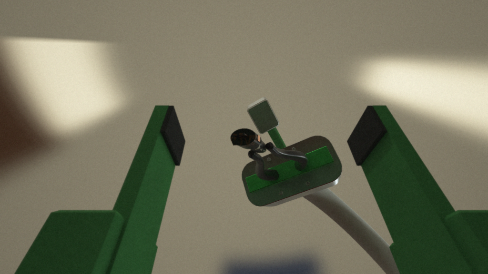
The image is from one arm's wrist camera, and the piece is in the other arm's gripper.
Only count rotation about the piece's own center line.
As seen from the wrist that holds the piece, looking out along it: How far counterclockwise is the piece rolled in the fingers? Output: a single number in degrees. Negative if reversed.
20
